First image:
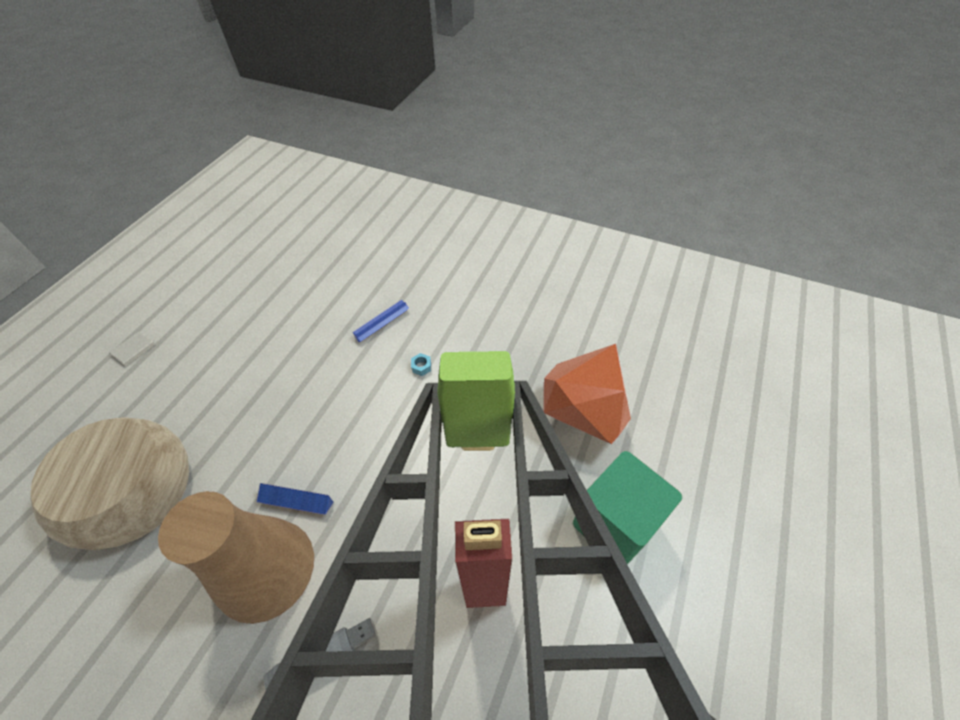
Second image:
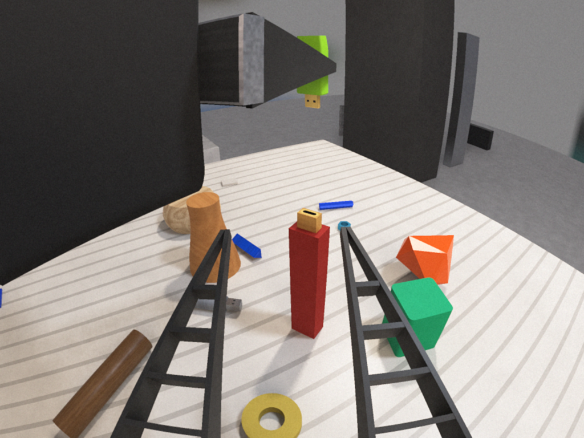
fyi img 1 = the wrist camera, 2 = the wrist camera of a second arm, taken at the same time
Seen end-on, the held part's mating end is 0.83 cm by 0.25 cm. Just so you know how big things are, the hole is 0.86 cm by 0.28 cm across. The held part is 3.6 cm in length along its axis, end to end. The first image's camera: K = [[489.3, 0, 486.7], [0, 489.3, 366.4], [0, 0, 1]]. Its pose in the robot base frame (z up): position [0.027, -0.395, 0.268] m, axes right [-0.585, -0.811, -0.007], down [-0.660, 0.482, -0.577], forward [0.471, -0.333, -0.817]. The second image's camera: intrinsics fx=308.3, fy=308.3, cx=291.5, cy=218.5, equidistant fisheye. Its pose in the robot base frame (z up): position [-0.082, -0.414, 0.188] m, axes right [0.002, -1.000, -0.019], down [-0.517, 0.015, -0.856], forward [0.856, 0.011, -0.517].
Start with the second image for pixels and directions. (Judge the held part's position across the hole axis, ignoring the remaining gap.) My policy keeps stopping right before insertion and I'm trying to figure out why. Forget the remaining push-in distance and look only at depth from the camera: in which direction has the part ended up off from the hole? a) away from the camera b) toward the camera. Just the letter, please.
a
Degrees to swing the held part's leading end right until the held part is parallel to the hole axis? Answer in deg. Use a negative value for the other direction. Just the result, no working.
-1
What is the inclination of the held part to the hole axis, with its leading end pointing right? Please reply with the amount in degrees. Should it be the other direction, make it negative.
1
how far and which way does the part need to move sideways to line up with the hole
1.2 mm left
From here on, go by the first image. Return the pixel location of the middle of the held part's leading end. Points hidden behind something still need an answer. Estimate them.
[478, 446]
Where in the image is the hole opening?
[482, 531]
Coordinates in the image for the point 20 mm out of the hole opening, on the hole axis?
[481, 511]
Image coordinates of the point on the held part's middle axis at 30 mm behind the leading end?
[476, 381]
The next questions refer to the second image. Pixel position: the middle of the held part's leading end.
[312, 107]
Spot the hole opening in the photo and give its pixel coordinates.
[309, 212]
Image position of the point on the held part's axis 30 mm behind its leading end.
[311, 47]
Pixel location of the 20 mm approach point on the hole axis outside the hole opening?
[309, 180]
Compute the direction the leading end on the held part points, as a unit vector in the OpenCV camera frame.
[0.03, 0.84, 0.55]
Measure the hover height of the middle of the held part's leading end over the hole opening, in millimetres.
58.9 mm
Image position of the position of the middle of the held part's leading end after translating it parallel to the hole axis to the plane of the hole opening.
[311, 210]
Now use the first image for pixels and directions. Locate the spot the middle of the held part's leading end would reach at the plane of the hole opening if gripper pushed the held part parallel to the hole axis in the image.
[482, 523]
